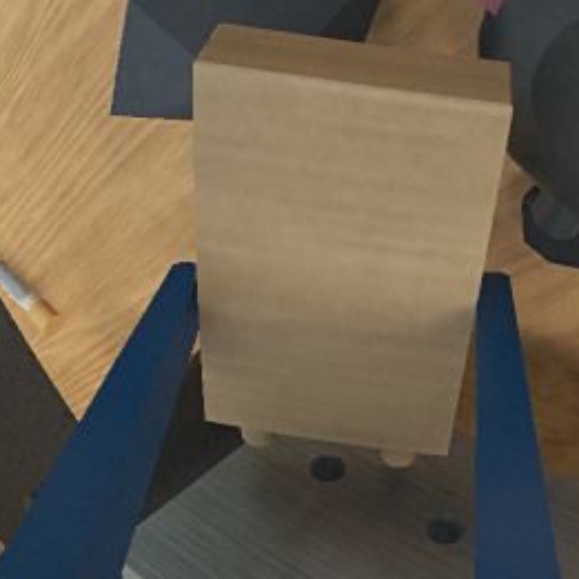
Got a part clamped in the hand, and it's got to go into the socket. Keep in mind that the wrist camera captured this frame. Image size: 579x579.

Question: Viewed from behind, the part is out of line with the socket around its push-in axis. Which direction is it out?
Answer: Counterclockwise

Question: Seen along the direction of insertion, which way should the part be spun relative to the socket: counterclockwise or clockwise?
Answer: It should be spun clockwise.

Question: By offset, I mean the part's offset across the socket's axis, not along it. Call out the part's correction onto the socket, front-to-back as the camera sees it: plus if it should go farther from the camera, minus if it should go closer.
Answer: -9 mm

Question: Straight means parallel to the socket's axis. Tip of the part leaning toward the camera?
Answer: No

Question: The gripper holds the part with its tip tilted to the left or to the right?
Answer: The tip is tilted to the left.

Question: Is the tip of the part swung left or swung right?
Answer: It's swung left.

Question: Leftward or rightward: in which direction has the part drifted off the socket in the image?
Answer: Leftward

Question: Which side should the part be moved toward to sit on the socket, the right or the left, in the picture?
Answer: right

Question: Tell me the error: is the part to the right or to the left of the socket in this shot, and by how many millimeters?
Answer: To the left, 9 millimeters
